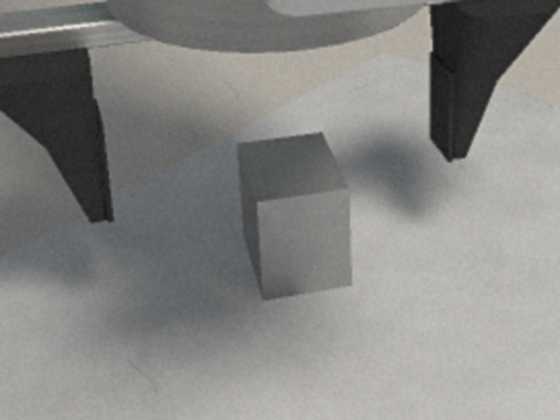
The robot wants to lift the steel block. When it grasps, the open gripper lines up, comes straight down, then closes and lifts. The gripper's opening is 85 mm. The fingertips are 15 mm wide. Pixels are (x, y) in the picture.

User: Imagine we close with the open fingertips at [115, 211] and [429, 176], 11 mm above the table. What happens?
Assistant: It's held firmly, and lifts cleanly.
